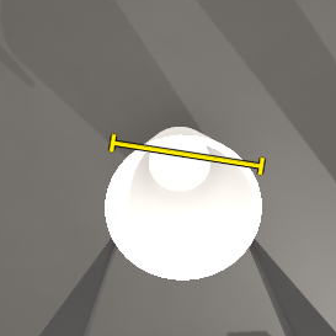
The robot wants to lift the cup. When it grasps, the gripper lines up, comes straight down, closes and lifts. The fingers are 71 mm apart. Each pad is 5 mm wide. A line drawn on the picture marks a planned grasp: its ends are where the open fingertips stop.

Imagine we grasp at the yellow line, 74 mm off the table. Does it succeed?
No.
